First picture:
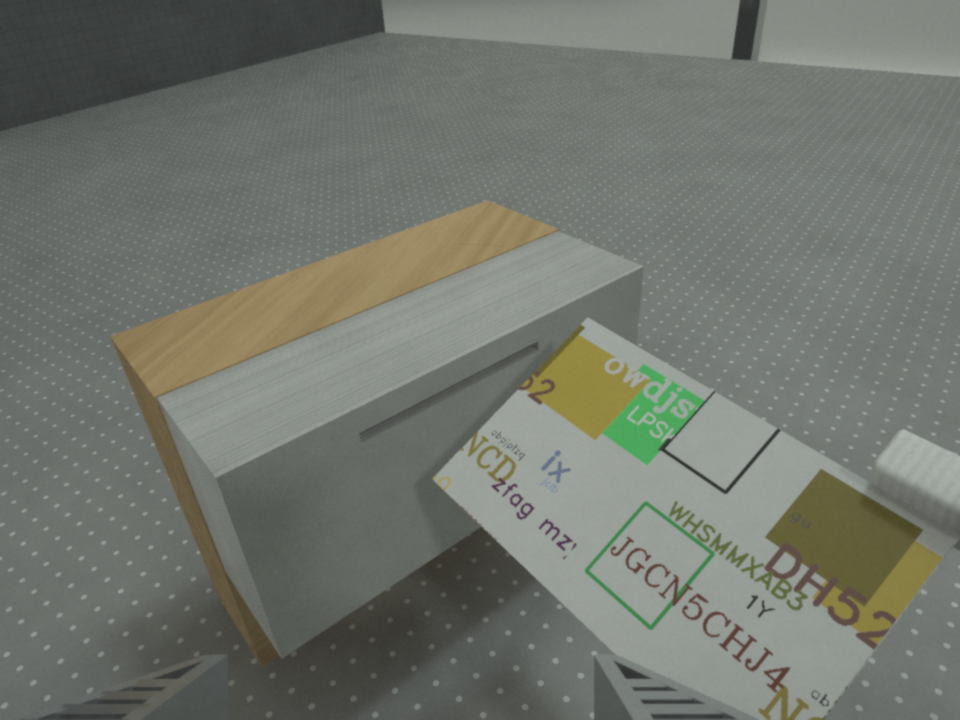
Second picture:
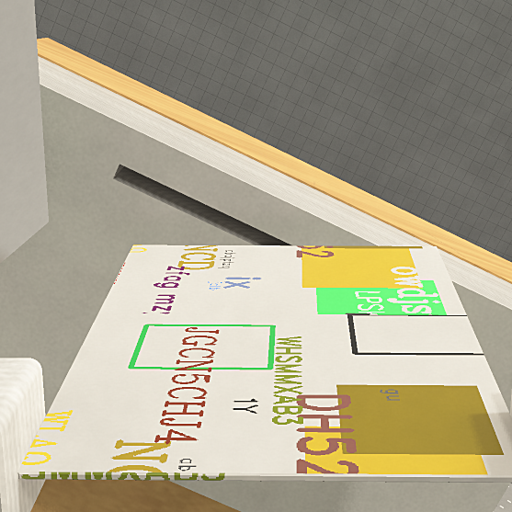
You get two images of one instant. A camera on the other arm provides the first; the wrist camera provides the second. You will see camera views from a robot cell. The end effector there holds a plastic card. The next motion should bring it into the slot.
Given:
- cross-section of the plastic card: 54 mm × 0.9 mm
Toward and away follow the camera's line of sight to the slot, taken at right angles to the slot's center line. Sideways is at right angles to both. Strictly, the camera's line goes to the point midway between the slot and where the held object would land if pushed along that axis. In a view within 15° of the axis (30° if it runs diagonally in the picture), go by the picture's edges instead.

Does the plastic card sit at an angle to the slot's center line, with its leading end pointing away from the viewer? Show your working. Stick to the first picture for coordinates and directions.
If it were straight, the plastic card would be seen about 53° from end-on
It's seen about 56° from end-on
Its back end leans 56 - 53 = 3° away from the viewer, so its leading end points toward the viewer
Final answer: no
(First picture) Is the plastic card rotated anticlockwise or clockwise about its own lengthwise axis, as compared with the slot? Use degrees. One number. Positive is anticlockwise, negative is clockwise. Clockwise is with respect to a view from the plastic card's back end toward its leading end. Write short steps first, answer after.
Across its leading end, its midline runs from (436, 474) to (583, 322)
Matched to the slot, that would run from (425, 445) to (586, 354)
So it's rolled about 26° anticlockwise
Final answer: +26
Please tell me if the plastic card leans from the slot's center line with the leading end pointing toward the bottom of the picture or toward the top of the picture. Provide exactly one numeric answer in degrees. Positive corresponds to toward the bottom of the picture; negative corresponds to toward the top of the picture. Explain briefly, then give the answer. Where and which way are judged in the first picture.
Leading end at (512, 396)
50 mm back along its center line: (685, 525)
If it were straight, that would be at (686, 513)
The difference has a component of 10.6 px toward the bottom of the picture
At about 5.21 px/mm, that's 10.6 / 5.21 = 2.0 mm
Its back end leans asin(2.0 / 50) = 2° that way, so its leading end points toward the top of the picture
Final answer: -2
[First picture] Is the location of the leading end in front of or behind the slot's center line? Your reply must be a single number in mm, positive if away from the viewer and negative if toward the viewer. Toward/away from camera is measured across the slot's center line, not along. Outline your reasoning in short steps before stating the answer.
Leading end at (512, 396), slot at (456, 388)
Gap along the axis ≈ 15.3 mm
Pushed straight in, it lands at (472, 369)
Its miss has a component of 1.8 px away from the viewer
Scale that way ≈ 2.62 px/mm
Offset = 1.8 / 2.62 = 0.7 mm
Final answer: +0.7
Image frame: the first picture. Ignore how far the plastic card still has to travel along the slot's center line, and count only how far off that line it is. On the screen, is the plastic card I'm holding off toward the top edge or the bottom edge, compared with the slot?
top
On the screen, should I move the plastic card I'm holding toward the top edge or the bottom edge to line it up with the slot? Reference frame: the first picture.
bottom
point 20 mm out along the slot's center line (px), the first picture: (509, 426)
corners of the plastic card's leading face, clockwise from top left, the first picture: (583, 320), (584, 323), (437, 475), (435, 474)
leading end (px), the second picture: (284, 247)
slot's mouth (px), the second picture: (251, 234)
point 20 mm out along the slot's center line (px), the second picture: (249, 257)
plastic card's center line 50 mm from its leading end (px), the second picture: (280, 350)
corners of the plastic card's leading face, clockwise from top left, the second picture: (141, 244), (428, 245), (428, 250), (141, 249)
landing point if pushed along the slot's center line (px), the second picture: (283, 230)
